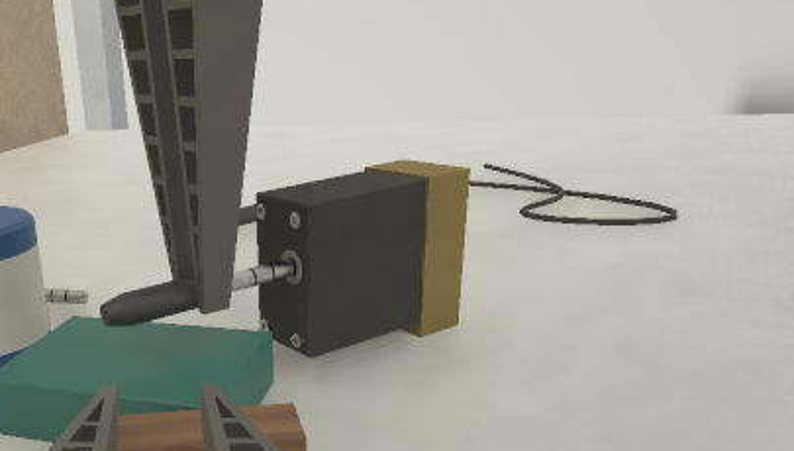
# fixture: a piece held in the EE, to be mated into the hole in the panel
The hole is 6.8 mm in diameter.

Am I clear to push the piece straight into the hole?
Yes. It's lined up and straight, so slide it straight in.
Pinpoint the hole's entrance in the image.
(291, 267)
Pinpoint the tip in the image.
(290, 267)
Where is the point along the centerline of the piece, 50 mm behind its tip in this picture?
(164, 299)
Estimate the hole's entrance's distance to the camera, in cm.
26.6 cm
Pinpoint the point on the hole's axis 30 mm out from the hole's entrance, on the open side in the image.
(217, 285)
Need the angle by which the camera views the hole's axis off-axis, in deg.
54.2°
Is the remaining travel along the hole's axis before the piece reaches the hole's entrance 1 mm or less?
yes
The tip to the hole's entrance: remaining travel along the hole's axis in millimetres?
0.2 mm
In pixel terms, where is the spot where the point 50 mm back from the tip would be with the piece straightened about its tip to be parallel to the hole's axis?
(164, 299)
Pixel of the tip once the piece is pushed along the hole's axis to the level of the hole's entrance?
(291, 267)
